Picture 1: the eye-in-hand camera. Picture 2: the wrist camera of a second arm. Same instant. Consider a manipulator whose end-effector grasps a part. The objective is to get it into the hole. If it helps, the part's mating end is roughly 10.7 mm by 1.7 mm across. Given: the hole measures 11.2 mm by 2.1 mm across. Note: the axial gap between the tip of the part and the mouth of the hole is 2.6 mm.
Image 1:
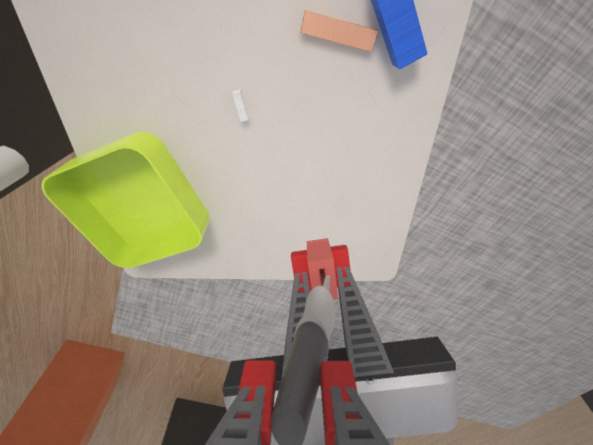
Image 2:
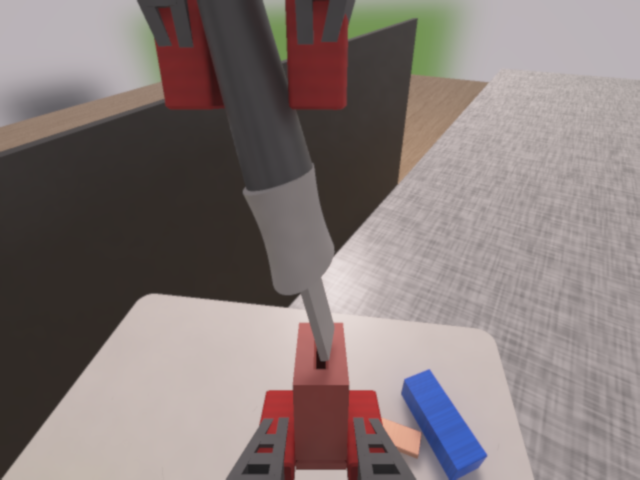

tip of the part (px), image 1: (327, 285)
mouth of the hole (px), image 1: (323, 280)
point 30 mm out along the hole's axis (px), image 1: (329, 323)
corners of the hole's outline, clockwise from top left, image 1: (319, 269), (324, 269), (327, 291), (322, 292)
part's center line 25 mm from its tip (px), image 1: (317, 321)
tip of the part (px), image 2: (328, 343)
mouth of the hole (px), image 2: (321, 349)
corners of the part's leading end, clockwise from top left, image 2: (328, 329), (334, 328), (329, 360), (321, 361)
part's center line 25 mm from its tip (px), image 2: (299, 239)
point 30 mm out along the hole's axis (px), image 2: (321, 222)
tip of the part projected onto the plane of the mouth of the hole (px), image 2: (328, 353)
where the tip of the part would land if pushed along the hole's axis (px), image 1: (327, 282)
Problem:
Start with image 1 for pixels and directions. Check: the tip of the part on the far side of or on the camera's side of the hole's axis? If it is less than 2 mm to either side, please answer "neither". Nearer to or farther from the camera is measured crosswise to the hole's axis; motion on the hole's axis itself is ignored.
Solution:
neither
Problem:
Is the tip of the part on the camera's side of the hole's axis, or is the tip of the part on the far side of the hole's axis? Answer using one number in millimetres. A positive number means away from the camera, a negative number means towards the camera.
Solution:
1
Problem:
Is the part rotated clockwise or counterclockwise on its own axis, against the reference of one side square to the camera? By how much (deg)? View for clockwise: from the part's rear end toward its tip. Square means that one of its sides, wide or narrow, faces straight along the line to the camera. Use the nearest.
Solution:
12 degrees counterclockwise
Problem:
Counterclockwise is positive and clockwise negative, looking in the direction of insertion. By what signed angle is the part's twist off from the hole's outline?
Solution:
-9°
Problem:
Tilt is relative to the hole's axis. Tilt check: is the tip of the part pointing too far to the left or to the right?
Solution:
right
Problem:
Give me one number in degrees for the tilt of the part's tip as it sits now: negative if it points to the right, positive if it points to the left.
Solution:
-13°
